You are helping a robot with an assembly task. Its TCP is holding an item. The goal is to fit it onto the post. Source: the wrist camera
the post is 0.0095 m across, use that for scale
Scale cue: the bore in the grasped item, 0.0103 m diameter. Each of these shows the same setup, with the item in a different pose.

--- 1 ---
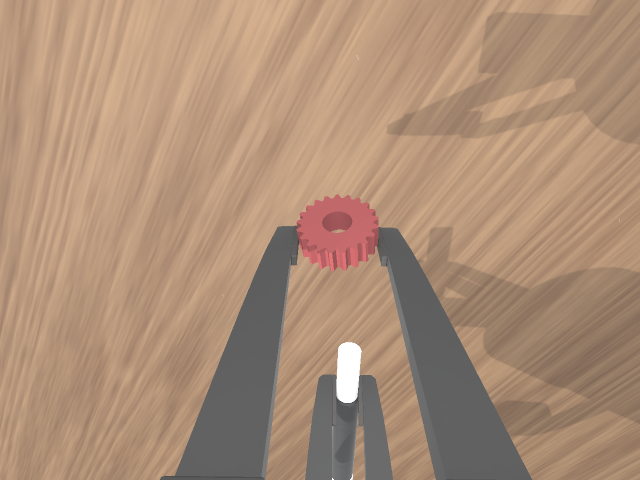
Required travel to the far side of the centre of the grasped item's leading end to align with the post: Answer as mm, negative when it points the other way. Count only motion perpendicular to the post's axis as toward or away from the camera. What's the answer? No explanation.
-3
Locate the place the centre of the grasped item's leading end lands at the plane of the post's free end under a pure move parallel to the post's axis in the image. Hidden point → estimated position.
(334, 344)

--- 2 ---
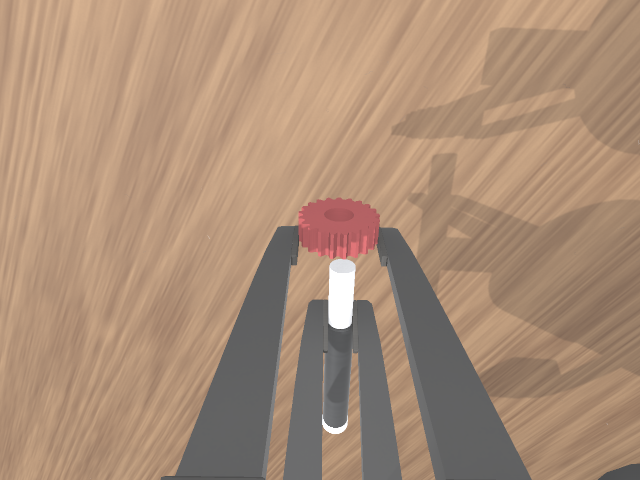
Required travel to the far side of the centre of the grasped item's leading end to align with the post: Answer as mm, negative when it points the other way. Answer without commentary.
-1
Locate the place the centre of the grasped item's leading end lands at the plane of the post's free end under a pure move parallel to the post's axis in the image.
(337, 263)

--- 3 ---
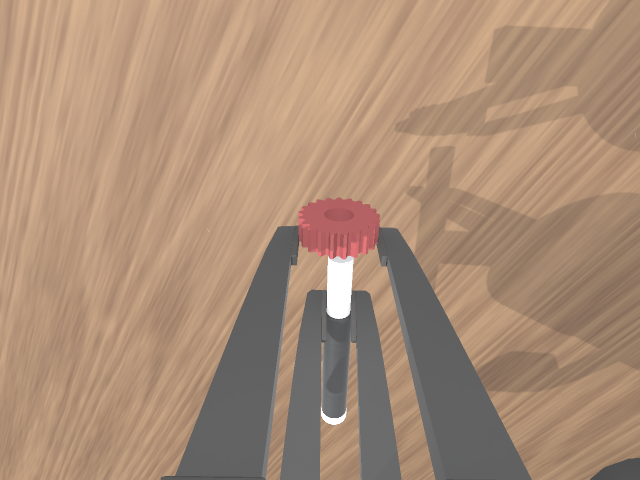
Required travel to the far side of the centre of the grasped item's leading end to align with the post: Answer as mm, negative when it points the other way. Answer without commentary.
2
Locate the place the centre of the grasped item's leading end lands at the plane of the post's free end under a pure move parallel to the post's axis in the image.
(337, 258)

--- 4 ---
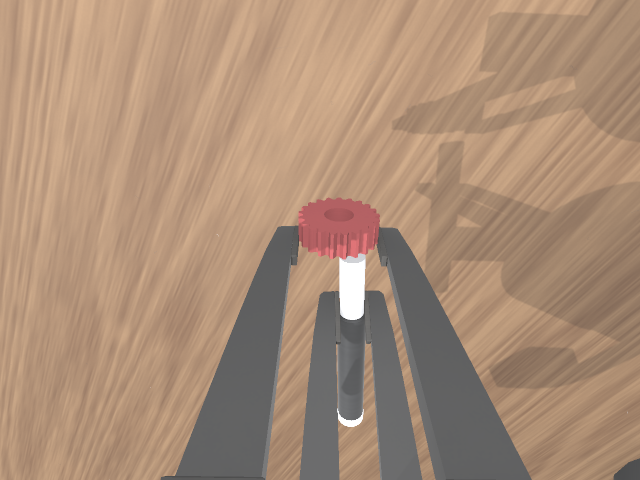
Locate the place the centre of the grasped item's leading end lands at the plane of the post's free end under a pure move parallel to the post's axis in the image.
(338, 256)

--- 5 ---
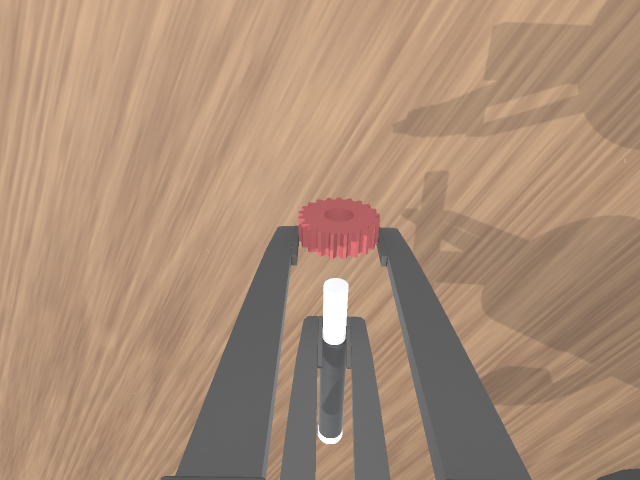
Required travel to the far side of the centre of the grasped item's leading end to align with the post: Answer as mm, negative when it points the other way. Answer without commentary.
0
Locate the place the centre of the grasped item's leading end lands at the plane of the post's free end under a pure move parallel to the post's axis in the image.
(336, 285)

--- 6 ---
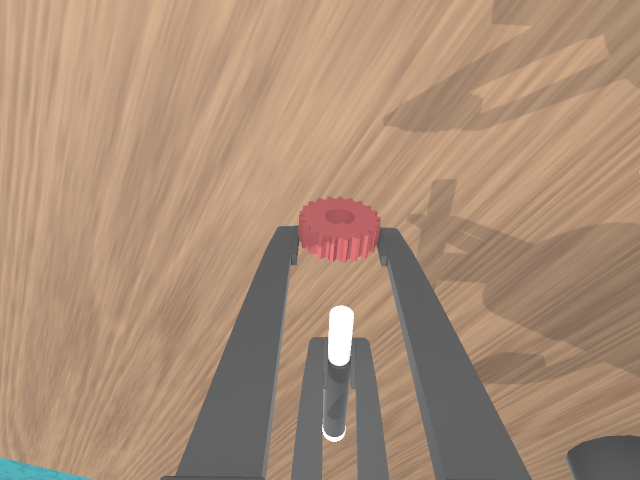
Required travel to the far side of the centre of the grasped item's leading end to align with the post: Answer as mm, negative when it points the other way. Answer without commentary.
-8
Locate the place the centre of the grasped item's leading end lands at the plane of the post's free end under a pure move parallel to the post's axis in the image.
(334, 298)

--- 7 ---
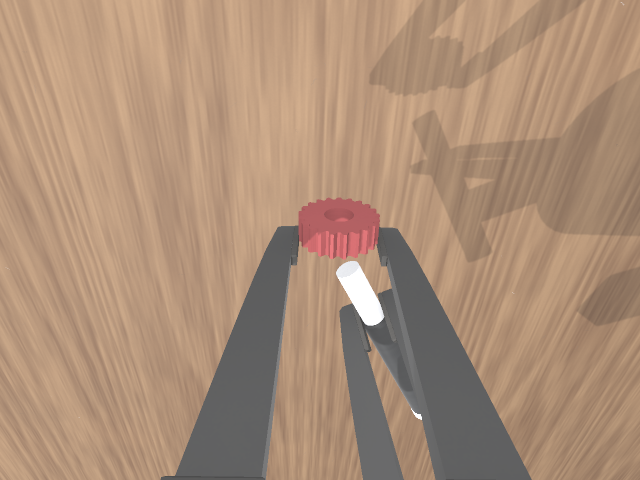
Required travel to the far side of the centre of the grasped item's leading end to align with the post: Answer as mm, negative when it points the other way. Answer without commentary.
4
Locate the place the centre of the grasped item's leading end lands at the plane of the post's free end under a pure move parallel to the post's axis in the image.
(356, 270)

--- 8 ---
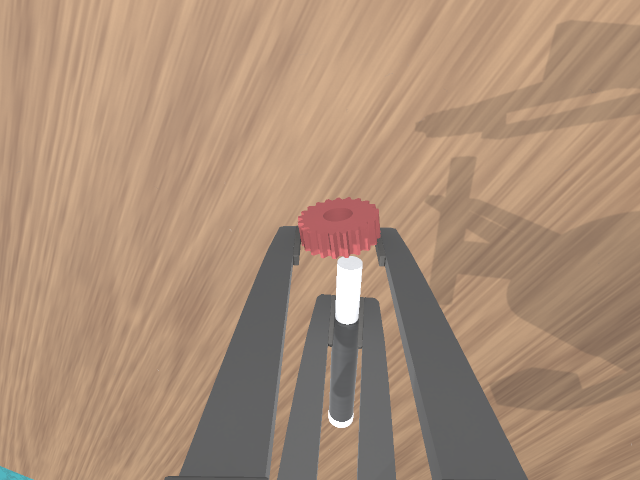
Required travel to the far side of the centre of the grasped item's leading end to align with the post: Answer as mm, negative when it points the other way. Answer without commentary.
3
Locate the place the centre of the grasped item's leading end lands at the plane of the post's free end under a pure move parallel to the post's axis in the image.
(339, 266)
